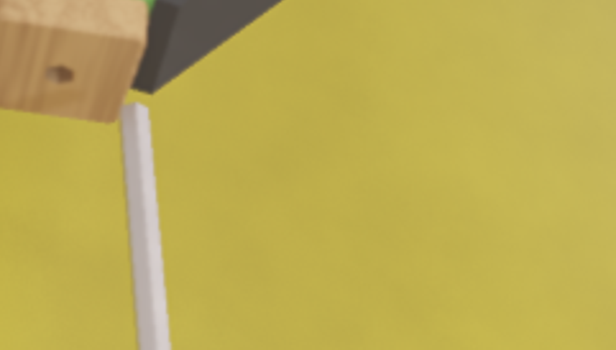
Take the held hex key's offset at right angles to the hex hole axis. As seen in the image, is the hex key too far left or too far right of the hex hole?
Too far right

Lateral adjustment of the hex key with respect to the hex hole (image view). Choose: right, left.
Left

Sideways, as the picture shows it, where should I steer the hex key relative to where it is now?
Further left

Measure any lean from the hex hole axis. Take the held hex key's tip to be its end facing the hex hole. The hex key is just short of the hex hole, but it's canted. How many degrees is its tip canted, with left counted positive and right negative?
+5°
